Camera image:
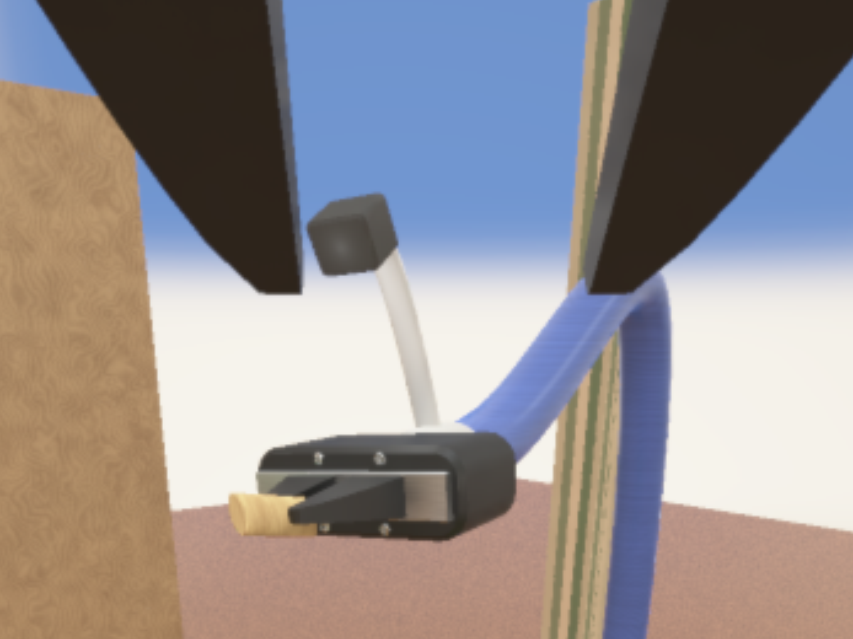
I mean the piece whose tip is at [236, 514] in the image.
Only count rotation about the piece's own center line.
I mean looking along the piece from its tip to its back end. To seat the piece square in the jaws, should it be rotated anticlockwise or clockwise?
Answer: clockwise
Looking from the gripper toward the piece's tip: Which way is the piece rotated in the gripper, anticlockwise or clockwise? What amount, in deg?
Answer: 21 degrees clockwise
